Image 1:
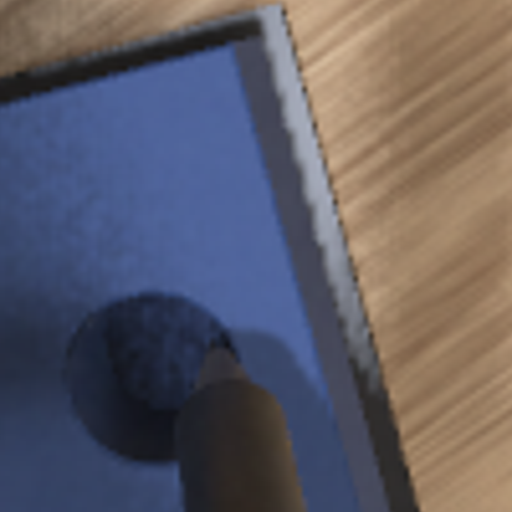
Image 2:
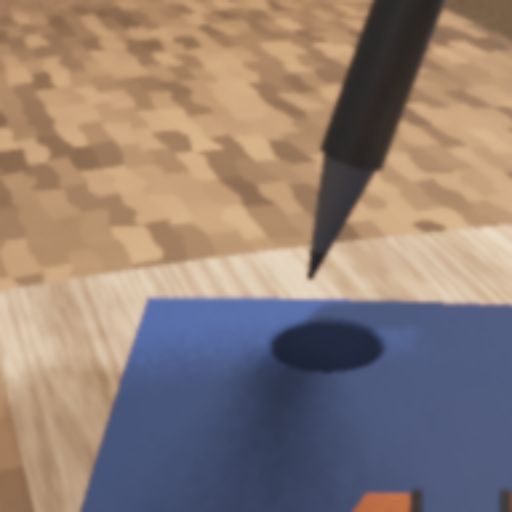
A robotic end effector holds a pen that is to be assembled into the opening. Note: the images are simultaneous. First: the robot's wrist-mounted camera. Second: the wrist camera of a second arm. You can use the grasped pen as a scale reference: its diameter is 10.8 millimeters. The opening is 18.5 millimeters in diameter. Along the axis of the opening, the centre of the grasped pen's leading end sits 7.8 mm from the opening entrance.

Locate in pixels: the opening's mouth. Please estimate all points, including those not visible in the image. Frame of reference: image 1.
(153, 380)
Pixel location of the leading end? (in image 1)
(215, 342)
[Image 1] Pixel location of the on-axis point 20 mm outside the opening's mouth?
(133, 410)
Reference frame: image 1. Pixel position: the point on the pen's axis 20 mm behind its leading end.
(229, 421)
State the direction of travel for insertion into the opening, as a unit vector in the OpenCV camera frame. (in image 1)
[-0.02, -0.20, 0.98]
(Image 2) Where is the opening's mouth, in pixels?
(326, 344)
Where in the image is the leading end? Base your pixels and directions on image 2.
(309, 279)
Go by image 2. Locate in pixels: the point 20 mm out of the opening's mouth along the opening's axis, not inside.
(329, 231)
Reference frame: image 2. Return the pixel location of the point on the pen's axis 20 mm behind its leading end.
(347, 170)
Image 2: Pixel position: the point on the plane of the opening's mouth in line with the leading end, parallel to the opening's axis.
(308, 320)
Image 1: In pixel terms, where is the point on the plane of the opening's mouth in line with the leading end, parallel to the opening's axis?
(221, 332)
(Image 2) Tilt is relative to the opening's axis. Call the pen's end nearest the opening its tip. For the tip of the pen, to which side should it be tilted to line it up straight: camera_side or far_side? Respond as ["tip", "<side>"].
["tip", "far_side"]
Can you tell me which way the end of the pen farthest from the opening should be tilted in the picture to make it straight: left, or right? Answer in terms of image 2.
Left
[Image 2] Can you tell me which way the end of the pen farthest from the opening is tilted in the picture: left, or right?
Right
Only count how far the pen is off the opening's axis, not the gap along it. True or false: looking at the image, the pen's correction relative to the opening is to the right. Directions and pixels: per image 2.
True
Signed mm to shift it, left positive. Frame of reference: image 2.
-3.0 mm
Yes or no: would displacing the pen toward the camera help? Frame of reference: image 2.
Yes
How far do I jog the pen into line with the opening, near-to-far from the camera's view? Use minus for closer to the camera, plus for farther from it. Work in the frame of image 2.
-8.5 mm
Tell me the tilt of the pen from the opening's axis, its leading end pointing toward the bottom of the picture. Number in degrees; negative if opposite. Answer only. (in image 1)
-15
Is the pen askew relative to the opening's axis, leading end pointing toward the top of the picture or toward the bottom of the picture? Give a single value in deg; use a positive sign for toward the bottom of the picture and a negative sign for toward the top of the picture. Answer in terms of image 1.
-15
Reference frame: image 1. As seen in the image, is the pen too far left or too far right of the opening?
Too far right
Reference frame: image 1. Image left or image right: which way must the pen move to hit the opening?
Image left
